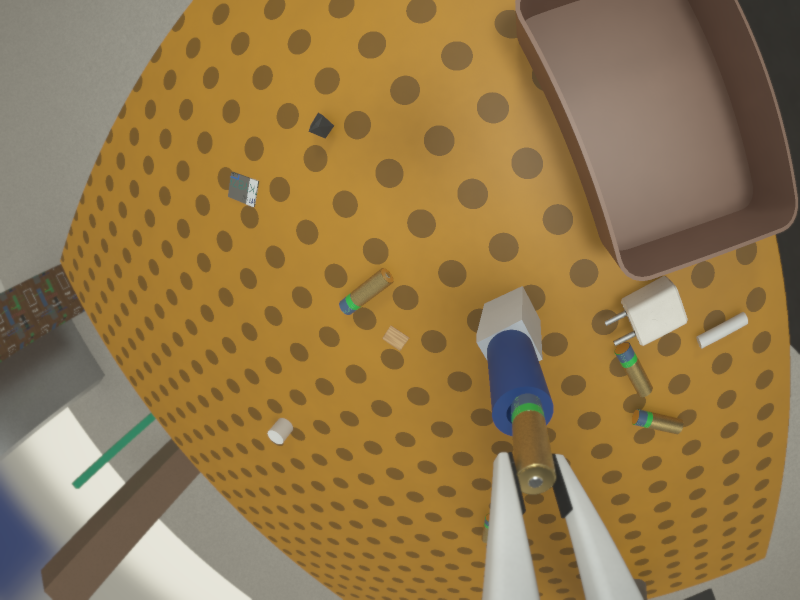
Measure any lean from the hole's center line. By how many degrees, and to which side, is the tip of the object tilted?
2° to the right

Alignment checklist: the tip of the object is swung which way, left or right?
right

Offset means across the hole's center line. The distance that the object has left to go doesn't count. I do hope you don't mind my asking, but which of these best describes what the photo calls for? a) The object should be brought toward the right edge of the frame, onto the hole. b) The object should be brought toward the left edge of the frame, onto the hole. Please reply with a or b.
b

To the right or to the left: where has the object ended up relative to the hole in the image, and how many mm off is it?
To the right, 2.1 mm

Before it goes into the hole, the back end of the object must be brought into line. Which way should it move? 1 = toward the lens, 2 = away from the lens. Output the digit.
2

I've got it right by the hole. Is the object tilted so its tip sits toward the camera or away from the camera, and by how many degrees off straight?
Tip away from the camera, 5°

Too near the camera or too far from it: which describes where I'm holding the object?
Too near the camera.

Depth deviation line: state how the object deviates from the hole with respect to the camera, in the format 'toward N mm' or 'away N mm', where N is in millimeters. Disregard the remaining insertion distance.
toward 6.4 mm

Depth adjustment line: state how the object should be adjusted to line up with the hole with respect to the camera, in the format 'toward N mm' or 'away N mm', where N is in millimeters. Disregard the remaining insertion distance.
away 6.4 mm
